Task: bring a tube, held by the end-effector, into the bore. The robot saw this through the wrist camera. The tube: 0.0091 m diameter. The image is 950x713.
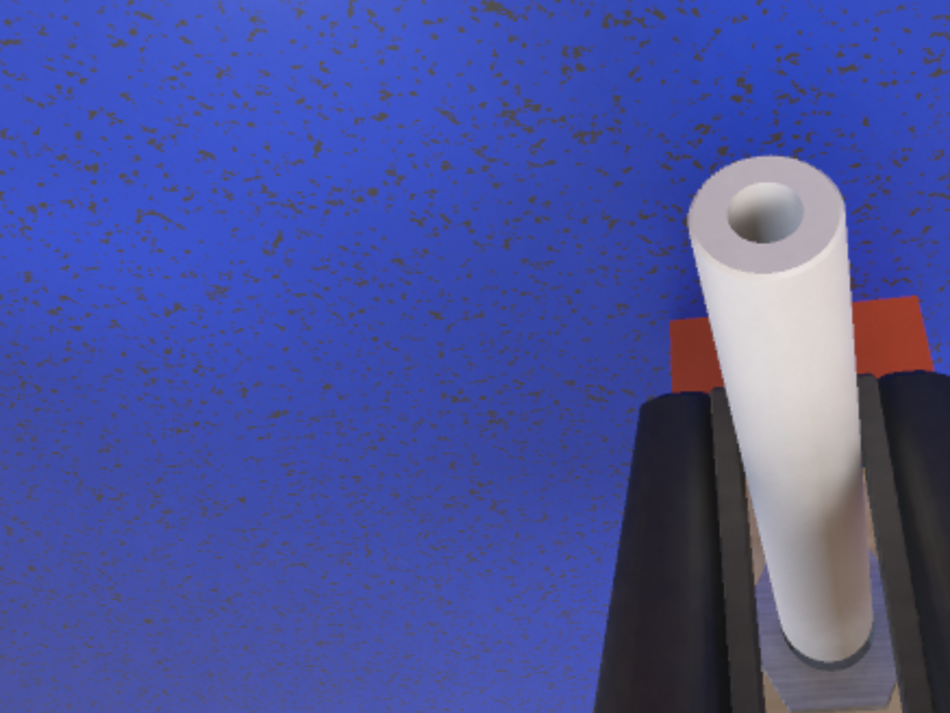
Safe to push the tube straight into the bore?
Yes. It's lined up and straight, so guide it straight in.
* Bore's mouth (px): [827, 620]
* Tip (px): [825, 611]
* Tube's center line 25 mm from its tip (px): [808, 502]
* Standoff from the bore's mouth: 2 mm
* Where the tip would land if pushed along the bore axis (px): [826, 619]
